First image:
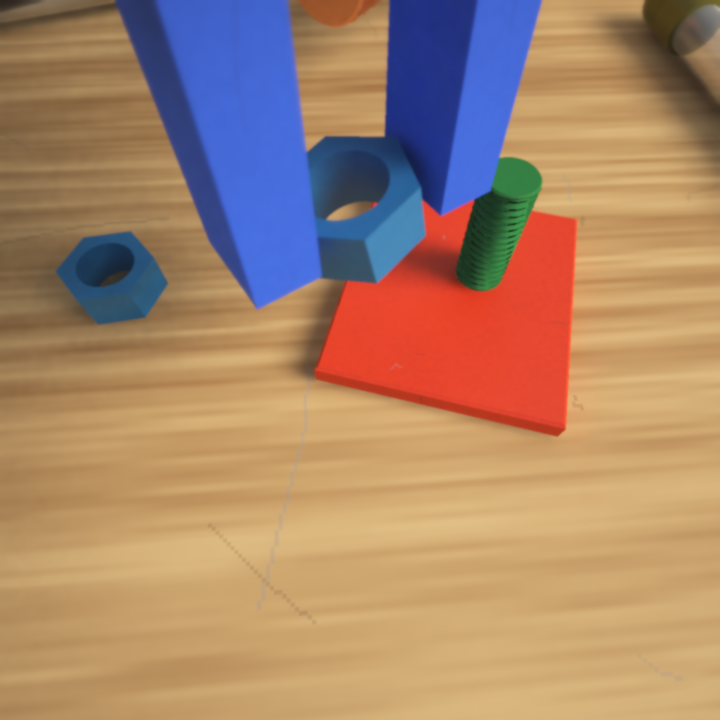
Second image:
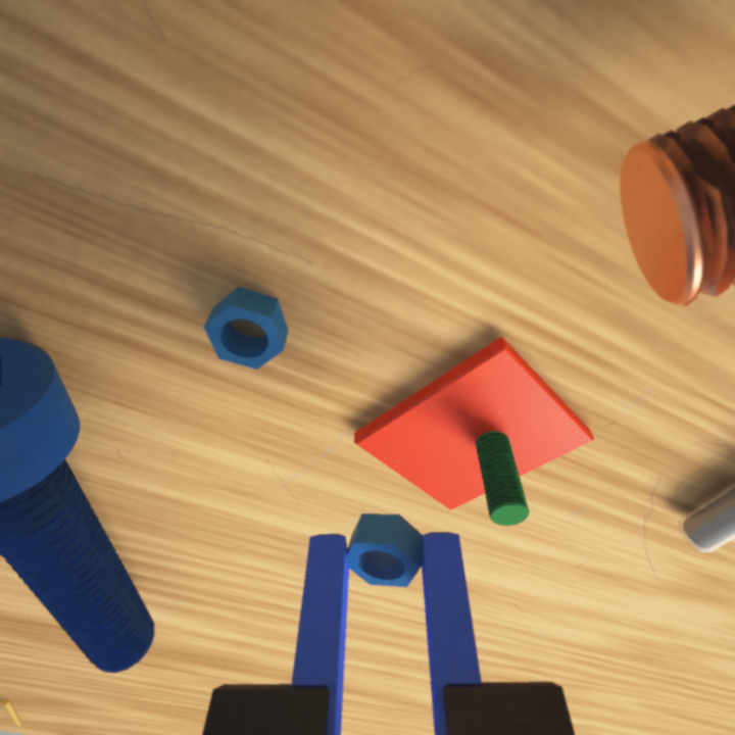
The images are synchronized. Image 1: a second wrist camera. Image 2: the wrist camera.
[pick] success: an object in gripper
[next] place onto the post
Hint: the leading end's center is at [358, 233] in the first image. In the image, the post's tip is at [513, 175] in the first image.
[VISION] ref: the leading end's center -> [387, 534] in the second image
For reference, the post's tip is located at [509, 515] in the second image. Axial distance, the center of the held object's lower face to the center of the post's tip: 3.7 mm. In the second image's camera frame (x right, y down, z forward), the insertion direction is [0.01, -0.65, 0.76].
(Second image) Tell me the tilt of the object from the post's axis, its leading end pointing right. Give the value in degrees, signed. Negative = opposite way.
+10

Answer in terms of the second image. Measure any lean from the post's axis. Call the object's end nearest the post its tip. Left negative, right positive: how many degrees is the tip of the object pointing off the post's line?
10°

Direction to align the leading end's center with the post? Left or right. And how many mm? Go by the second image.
24.0 mm right

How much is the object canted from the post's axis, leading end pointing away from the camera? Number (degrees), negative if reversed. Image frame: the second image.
+6

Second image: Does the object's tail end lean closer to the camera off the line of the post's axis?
Yes
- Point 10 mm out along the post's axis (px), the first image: [539, 100]
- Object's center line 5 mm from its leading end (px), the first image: [347, 198]
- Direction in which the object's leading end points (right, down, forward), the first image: [0.18, 0.43, 0.88]
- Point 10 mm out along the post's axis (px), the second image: [520, 563]
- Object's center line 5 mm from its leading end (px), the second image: [382, 557]
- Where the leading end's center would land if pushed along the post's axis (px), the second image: [387, 517]
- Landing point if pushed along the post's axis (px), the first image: [357, 256]

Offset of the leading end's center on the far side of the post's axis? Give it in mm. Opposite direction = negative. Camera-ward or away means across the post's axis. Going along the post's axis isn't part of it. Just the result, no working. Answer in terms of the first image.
-17.8

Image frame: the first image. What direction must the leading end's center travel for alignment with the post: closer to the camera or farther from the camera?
Farther
